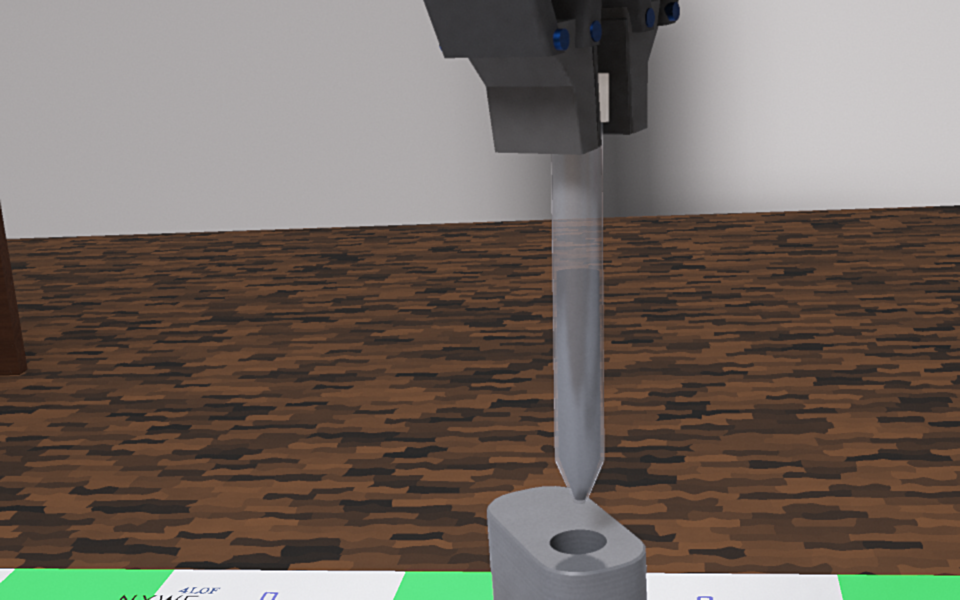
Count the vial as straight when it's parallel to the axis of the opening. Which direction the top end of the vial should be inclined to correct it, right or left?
It should be inclined to the left.
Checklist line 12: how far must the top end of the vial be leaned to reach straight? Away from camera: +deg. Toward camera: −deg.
-5.4°
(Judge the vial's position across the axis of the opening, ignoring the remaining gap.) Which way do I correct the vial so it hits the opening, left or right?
left
